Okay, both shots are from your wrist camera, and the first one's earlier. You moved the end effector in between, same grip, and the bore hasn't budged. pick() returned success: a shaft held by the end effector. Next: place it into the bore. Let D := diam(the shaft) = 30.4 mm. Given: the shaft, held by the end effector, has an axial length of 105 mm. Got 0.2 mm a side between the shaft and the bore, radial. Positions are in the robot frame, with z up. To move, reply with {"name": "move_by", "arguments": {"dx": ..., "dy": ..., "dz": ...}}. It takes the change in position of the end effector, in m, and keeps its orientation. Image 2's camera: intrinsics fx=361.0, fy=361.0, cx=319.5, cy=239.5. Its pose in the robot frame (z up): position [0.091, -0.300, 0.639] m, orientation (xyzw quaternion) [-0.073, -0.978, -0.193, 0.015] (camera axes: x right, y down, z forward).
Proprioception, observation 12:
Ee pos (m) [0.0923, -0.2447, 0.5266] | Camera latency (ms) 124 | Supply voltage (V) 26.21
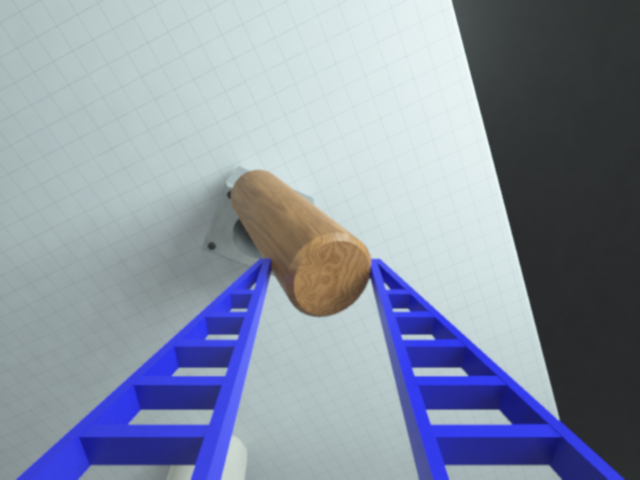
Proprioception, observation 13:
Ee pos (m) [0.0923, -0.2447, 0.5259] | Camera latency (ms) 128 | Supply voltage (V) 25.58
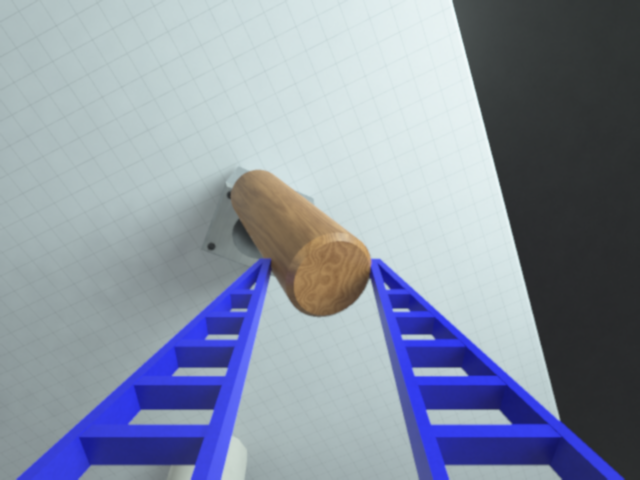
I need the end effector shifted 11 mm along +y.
{"name": "move_by", "arguments": {"dx": 0.0000, "dy": 0.0110, "dz": 0.0000}}
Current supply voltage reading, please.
25.58 V
